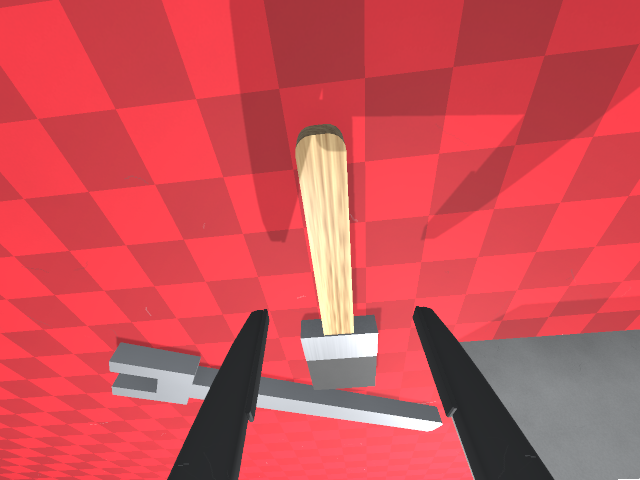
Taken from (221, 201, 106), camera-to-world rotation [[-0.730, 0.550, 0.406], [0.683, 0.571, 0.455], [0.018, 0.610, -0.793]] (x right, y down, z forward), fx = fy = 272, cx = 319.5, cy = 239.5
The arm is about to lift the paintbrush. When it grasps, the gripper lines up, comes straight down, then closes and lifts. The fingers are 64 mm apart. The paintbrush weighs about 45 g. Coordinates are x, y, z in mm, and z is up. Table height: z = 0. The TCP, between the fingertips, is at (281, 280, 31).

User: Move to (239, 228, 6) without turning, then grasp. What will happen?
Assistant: It's held firmly, and lifts cleanly.

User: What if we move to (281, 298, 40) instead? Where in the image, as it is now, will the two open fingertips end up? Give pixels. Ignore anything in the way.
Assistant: (297, 348) and (440, 345)

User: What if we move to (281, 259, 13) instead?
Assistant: (238, 260) and (377, 257)

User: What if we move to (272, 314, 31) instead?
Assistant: (334, 337) and (466, 335)

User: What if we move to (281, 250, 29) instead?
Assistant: (209, 275) and (371, 272)

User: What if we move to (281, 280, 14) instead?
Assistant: (273, 285) and (403, 283)

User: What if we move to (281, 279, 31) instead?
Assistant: (267, 313) and (412, 310)

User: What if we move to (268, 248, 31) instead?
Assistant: (223, 259) and (397, 256)
